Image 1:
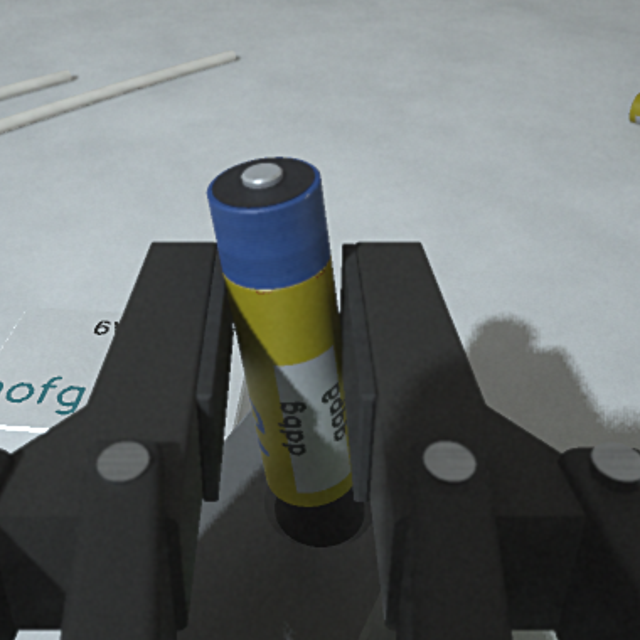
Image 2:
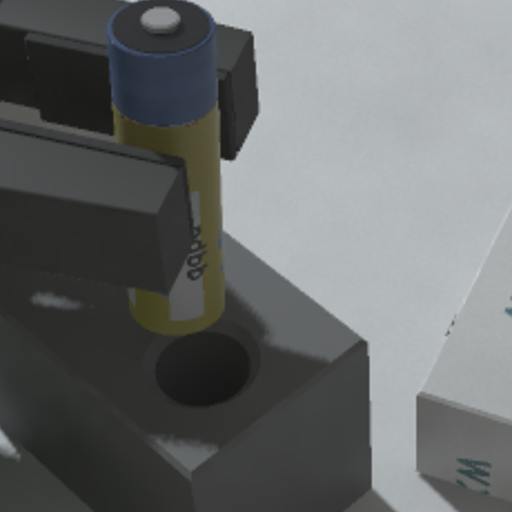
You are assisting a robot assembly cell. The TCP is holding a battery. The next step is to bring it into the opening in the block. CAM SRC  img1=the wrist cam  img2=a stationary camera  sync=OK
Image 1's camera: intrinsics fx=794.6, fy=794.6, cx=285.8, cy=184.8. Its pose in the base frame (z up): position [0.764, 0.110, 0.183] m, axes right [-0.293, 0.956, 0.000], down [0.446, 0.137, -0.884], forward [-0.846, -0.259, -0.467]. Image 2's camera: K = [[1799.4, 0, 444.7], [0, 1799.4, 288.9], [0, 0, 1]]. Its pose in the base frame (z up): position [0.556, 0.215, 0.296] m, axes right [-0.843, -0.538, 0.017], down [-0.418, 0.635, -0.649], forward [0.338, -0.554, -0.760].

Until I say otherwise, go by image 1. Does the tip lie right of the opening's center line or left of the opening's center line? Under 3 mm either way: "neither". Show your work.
Tip at (312, 469), opening at (319, 500)
Gap along the axis ≈ 10.9 mm
Pushed straight in, it lands at (311, 518)
Its miss has a component of 8.0 px left
Scale that way ≈ 6.24 px/mm
Offset = 8.0 / 6.24 = 1.3 mm
So: neither
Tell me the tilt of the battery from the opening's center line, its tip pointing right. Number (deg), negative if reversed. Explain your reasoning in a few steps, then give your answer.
Tip at (312, 469)
50 mm back along its center line: (263, 180)
If it were straight, that would be at (318, 177)
The difference has a component of 55.6 px left
At about 8.11 px/mm, that's 55.6 / 8.11 = 6.9 mm
Its tail end leans asin(6.9 / 50) = 8° that way, so its tip points right
So: 8
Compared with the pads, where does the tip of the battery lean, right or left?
Right
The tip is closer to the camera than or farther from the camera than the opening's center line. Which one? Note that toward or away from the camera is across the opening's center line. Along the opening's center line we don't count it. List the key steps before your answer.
Image 1: tip at (312, 469), opening at (319, 500)
Image 2: tip at (177, 304), opening at (202, 361)
Let g be the gap along the axis, d the offset away from image 1's camera, and s the offset to the right in image 1
s ≈ -1.3 mm
In image 1 it looks 4.4 mm out along the axis: 0.65 g + 0.76 d + 0.01 s = 4.4
In image 2 it looks 9.0 mm out along the axis: 0.62 g - 0.39 d - 0.68 s = 9.0
Solving: g = 10.9 mm, d = -3.5 mm
So: Closer
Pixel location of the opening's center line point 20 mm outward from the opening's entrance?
(322, 408)
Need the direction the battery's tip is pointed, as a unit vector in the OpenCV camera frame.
[0.14, 0.88, 0.46]
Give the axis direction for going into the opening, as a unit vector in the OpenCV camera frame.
[0.00, 0.88, 0.47]
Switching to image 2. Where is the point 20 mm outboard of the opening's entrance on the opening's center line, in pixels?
(190, 276)
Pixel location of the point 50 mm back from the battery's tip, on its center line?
(161, 24)
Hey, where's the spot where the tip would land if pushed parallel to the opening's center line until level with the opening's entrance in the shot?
(184, 349)
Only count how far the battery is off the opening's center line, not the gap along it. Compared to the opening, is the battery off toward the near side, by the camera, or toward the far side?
Toward the far side, 2.9 mm.
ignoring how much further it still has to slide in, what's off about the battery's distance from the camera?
it's too far
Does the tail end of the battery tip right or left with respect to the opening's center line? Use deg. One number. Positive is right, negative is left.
4
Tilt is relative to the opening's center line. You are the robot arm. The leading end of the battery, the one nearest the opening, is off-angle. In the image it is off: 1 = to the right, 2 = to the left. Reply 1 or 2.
2
